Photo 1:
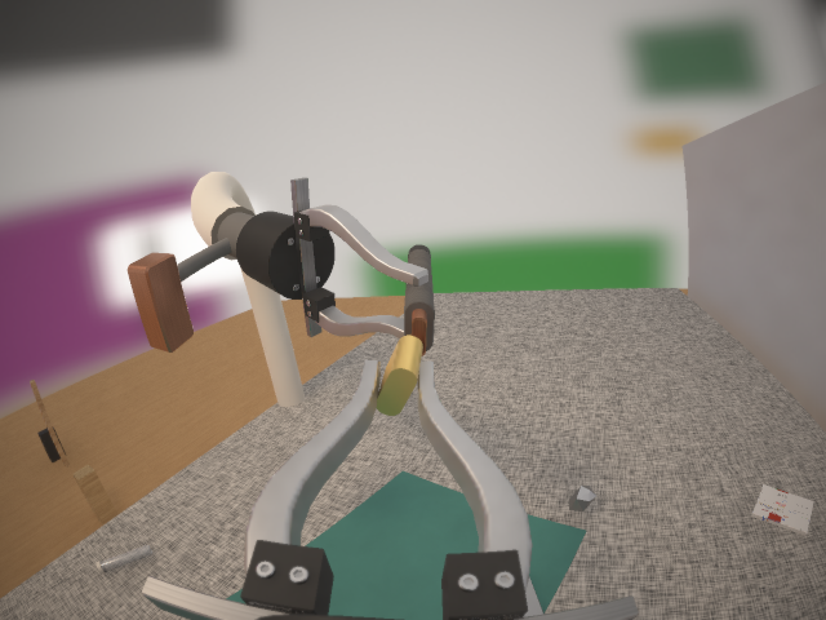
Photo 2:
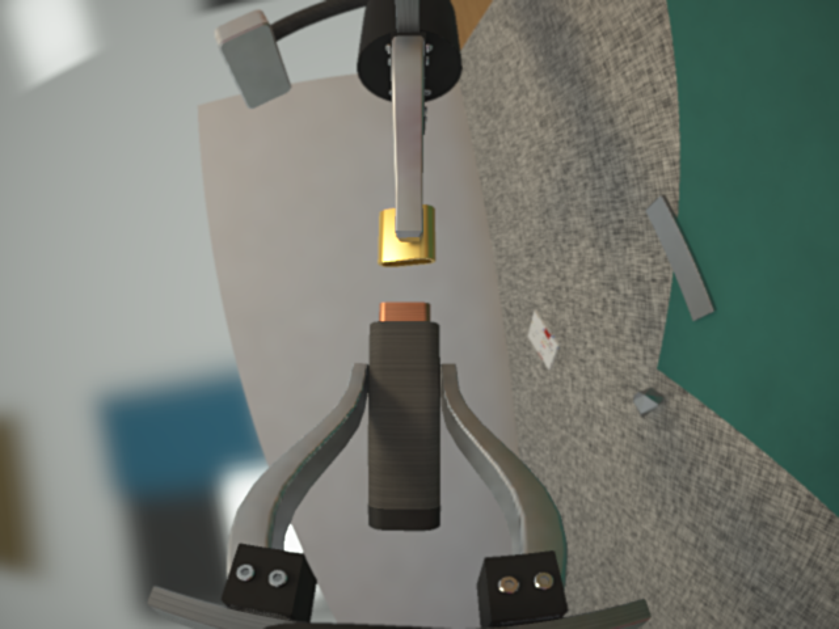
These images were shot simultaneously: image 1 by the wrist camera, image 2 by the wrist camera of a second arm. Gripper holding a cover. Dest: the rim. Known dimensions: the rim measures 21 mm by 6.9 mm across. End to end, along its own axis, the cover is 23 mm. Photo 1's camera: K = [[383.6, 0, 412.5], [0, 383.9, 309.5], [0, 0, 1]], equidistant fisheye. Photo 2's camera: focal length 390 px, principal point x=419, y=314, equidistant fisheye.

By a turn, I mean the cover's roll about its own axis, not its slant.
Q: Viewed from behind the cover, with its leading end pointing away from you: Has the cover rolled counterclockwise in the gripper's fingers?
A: no
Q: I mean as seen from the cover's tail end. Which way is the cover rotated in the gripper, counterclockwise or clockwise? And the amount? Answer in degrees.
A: clockwise, 22°
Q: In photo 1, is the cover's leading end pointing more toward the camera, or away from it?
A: away
